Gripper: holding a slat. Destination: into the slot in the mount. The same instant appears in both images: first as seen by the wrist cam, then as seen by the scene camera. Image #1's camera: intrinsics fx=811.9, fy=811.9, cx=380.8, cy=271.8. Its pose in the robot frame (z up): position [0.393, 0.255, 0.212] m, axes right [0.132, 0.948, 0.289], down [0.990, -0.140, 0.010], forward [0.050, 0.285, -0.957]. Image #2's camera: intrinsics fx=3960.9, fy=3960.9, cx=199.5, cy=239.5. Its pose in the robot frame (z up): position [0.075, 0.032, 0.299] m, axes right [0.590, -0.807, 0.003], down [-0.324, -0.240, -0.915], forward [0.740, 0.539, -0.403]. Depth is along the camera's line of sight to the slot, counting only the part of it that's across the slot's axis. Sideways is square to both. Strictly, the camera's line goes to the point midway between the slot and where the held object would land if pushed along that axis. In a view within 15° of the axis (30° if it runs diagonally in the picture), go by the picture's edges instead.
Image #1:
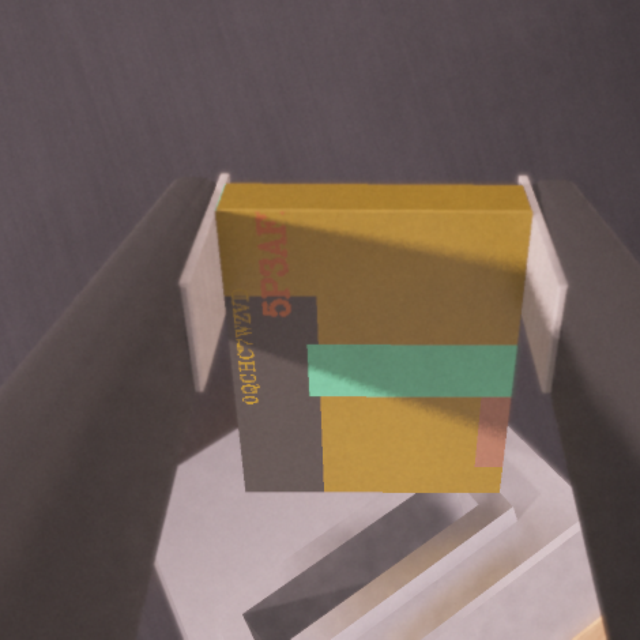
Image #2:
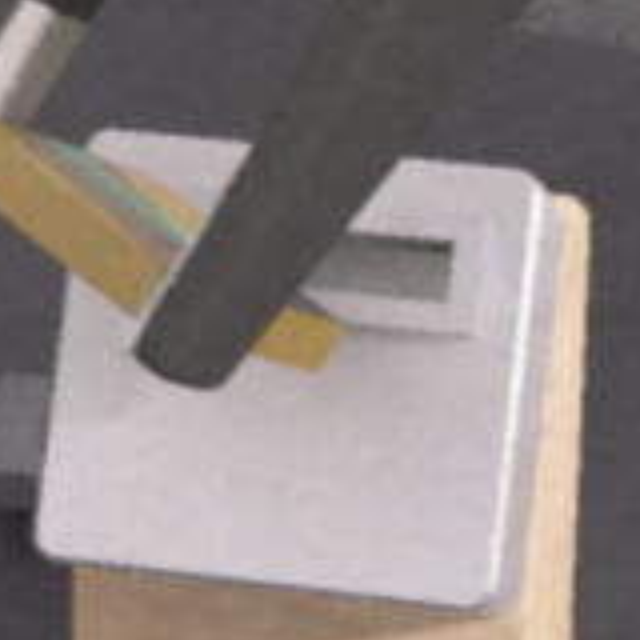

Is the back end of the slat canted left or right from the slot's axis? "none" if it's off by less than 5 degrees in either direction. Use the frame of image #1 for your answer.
right

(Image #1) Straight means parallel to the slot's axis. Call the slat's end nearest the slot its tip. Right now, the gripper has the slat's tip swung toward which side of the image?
Left

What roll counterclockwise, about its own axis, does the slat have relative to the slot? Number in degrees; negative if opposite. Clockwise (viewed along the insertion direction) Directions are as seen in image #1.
-29

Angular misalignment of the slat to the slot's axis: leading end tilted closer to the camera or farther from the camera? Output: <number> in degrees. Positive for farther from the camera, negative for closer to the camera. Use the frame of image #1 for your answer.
-1

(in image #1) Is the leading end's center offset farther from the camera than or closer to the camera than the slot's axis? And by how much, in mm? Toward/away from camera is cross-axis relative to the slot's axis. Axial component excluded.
farther, 4.6 mm

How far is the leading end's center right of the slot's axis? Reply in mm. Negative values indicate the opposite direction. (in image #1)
6.5
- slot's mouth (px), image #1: (361, 558)
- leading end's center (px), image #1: (372, 475)
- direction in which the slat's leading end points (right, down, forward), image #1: [-0.01, 0.85, 0.52]
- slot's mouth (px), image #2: (308, 257)
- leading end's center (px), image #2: (233, 273)
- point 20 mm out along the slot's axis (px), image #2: (277, 237)
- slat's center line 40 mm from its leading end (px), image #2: (57, 215)
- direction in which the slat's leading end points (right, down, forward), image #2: [0.49, 0.17, 0.85]
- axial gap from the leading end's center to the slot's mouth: 9.1 mm
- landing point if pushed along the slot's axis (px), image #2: (248, 282)
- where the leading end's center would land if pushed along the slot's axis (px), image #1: (390, 512)

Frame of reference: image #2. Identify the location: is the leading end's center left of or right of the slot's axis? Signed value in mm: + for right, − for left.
-7.4

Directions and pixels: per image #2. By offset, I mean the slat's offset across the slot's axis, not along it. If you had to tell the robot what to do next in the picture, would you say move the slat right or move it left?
I'd say move it right.

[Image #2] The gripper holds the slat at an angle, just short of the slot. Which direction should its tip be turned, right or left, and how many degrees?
Left, 18 degrees
